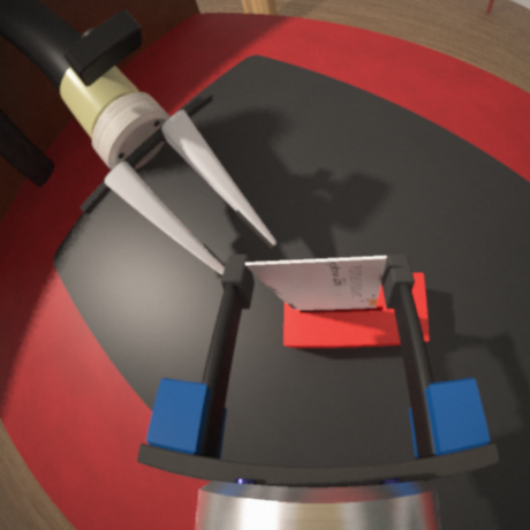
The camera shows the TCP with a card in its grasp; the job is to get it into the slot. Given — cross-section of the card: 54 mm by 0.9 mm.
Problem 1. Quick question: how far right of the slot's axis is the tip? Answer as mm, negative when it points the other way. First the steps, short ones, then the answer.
Tip at (334, 308), slot at (342, 309)
Gap along the axis ≈ 6.0 mm
Pushed straight in, it lands at (334, 310)
Its miss has a component of 8.1 px left
Scale that way ≈ 1.5 px/mm
Offset = 8.1 / 1.5 = 5.4 mm
Answer: -5.4

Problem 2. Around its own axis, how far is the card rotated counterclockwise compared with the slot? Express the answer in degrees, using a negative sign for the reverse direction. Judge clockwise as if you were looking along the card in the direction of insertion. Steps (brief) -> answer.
Across its tip, its midline runs from (295, 309) to (373, 306)
Matched to the slot, that would run from (295, 309) to (373, 306)
So it's rolled about 0°
Answer: 0

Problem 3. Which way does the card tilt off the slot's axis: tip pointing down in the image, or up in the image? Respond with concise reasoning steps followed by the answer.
Tip at (334, 308)
50 mm back along its center line: (324, 287)
If it were straight, that would be at (333, 290)
The difference has a component of 3.5 px up in the image
At about 2.01 px/mm, that's 3.5 / 2.01 = 1.7 mm
Its top leans asin(1.7 / 50) = 2° that way, so its tip points down in the image
Answer: Down

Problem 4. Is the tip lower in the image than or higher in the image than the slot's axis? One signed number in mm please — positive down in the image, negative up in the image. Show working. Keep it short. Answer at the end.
Tip at (334, 308), slot at (342, 309)
Gap along the axis ≈ 6.0 mm
Pushed straight in, it lands at (334, 310)
Its miss has a component of 0.1 px down in the image
Scale that way ≈ 1.47 px/mm
Offset = 0.1 / 1.47 = 0.1 mm
Answer: +0.1
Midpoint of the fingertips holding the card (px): (318, 270)
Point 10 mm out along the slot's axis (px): (342, 307)
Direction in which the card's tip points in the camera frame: [0.14, 0.38, 0.91]
